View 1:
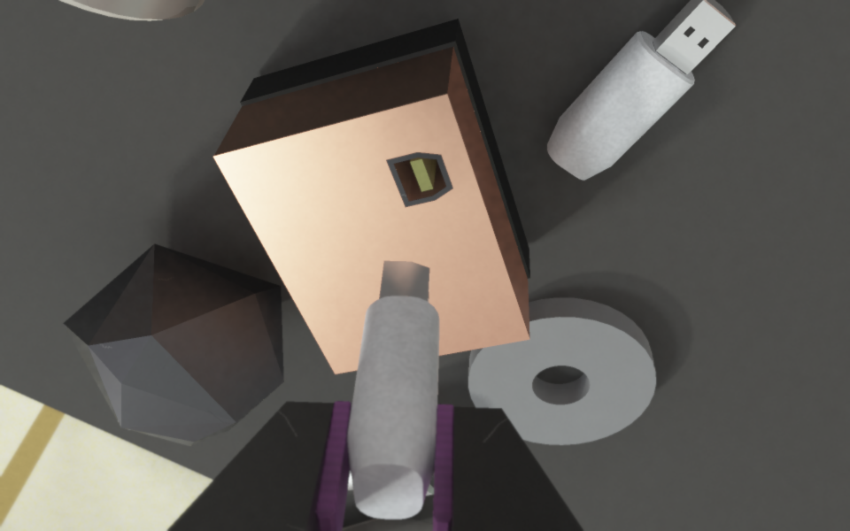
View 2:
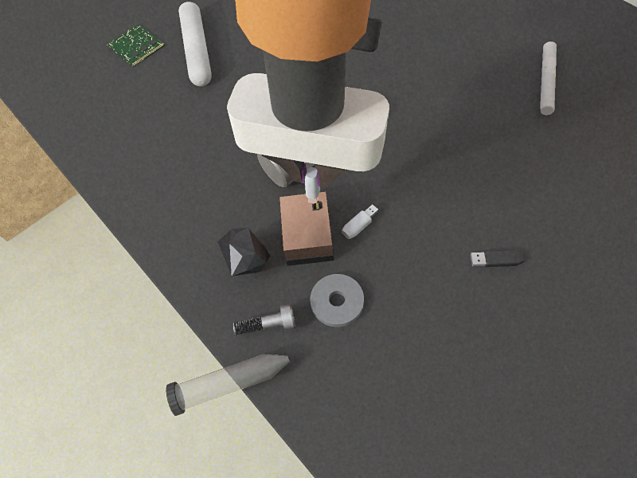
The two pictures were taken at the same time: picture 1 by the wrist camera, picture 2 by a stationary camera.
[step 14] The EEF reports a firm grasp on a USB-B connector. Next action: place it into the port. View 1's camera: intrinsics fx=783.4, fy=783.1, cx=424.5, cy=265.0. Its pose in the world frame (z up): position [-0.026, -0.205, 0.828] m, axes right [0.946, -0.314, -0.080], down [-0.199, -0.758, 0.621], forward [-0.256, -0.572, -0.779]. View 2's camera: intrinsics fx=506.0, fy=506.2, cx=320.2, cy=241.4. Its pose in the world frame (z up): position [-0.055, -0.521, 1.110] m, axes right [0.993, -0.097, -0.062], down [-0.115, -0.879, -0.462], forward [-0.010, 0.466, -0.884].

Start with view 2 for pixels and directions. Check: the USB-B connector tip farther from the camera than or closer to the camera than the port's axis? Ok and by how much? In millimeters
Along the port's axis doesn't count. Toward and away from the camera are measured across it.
closer, 6 mm
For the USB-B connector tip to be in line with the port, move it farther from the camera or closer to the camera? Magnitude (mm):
farther, 6 mm
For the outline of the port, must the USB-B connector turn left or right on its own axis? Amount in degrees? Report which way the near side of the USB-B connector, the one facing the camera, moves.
right, 19 deg
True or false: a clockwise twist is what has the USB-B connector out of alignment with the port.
True
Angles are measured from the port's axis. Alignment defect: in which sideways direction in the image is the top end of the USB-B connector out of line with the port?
Right
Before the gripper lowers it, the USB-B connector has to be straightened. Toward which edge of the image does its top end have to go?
Left
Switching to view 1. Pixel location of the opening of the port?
[421, 177]
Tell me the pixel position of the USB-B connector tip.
[407, 280]
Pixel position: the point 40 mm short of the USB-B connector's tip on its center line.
[388, 486]
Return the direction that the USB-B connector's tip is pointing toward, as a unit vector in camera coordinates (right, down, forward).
[0.04, -0.61, 0.79]
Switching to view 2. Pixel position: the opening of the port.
[317, 205]
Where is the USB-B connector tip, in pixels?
[313, 199]
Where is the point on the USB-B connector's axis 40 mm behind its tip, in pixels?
[311, 173]
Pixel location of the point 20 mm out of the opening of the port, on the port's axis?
[315, 193]
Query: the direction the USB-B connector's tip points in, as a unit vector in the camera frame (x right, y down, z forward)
[0.02, 0.47, 0.88]
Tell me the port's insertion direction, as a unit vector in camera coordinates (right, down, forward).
[0.06, 0.46, 0.88]
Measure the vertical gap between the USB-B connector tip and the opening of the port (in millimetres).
20 mm
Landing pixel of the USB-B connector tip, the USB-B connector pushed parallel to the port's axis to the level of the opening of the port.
[315, 211]
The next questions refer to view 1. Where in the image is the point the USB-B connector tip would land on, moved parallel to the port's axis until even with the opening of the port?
[418, 209]
